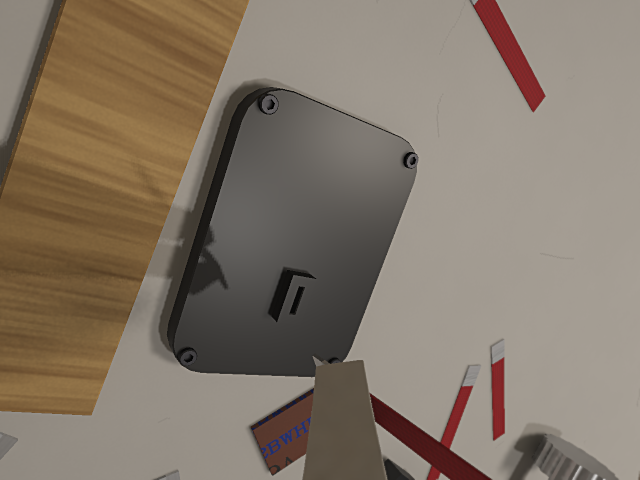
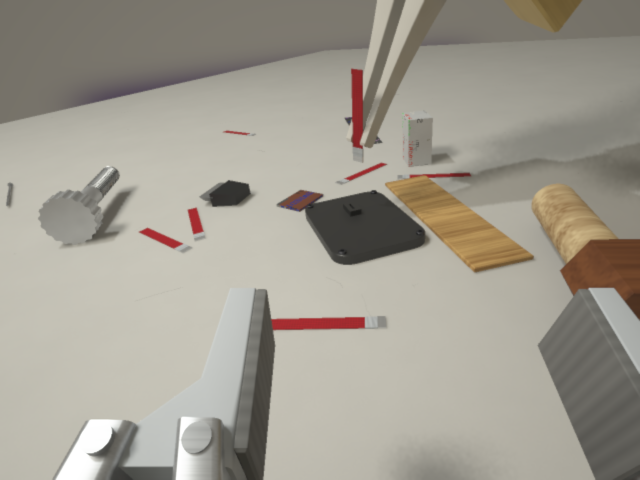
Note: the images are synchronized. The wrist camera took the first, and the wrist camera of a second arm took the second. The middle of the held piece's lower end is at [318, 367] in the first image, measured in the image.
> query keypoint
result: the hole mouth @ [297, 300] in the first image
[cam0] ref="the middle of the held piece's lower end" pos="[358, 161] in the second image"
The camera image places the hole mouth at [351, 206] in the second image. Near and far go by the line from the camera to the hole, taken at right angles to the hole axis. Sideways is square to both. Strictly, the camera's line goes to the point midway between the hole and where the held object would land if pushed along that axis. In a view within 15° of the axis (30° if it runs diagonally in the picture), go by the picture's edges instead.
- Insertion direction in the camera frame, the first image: [-0.49, -0.32, 0.81]
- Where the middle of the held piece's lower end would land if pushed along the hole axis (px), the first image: [267, 312]
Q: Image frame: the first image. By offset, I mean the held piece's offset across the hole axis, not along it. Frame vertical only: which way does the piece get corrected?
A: Toward the top
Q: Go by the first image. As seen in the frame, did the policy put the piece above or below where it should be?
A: Below
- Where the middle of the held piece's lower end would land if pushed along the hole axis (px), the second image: [360, 201]
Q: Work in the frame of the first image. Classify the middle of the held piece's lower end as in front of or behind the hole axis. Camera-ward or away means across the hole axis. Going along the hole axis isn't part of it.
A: In front
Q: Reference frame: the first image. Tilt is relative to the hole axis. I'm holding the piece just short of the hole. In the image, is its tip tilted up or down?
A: Down
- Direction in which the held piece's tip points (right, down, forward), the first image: [-0.54, -0.18, 0.82]
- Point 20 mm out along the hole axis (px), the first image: [331, 332]
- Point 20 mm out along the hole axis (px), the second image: [350, 179]
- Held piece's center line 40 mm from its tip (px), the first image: [444, 461]
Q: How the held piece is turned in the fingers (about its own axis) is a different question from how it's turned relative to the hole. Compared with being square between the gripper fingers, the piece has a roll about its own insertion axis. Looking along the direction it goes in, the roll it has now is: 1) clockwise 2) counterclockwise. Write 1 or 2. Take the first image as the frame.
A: 2
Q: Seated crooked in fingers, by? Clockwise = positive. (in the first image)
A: -7.8°
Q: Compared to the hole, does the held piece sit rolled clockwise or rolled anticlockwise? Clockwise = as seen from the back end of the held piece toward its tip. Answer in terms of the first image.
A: Anticlockwise
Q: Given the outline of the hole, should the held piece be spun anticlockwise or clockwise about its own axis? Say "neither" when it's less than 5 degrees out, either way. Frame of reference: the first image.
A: Clockwise
